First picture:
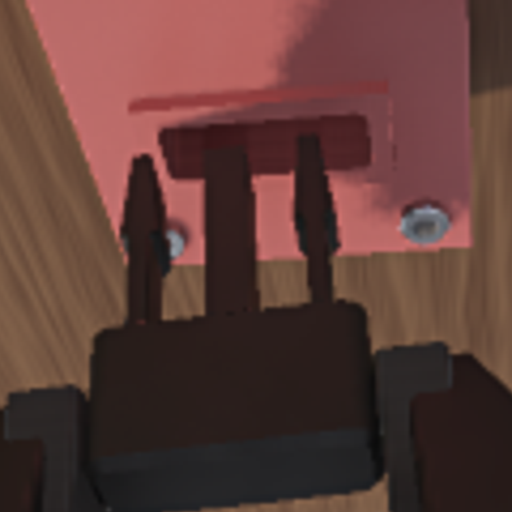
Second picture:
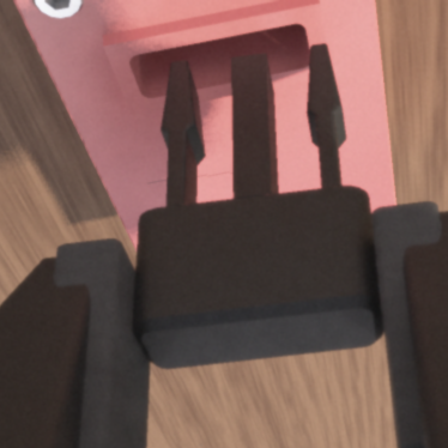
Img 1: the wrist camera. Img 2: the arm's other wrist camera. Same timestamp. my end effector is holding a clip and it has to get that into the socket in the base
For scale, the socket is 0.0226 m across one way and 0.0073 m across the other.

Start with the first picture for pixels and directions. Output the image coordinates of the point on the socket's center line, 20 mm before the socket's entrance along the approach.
(254, 288)

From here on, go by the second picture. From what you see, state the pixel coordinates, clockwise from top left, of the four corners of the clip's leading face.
(170, 62), (327, 42), (333, 82), (182, 101)

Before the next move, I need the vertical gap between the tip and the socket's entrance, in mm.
2.9 mm

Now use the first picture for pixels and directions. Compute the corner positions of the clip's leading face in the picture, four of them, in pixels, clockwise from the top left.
(130, 156), (317, 132), (324, 181), (145, 203)

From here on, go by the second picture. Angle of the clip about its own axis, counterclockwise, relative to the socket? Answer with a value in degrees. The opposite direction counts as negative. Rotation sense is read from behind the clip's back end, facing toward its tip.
-1

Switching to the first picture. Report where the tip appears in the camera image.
(229, 168)

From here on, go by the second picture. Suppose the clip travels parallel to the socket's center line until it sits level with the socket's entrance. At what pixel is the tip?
(250, 57)

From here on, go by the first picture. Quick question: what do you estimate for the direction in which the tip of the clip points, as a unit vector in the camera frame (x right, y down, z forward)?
[-0.08, -0.84, 0.53]

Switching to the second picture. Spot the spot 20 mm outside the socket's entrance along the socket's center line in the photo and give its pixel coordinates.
(238, 178)

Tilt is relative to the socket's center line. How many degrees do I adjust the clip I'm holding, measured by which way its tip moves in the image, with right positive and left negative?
-5°

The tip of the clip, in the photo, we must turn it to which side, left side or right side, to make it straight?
left

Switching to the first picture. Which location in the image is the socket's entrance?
(265, 148)

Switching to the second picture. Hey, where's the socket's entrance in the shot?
(222, 61)

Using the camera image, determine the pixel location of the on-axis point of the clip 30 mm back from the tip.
(258, 263)

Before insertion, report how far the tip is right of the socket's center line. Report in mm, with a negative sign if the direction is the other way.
3.7

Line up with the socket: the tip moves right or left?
Left

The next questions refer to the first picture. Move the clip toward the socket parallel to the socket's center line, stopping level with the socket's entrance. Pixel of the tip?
(231, 150)

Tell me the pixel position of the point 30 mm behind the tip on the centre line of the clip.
(235, 392)

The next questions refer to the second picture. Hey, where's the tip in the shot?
(253, 72)
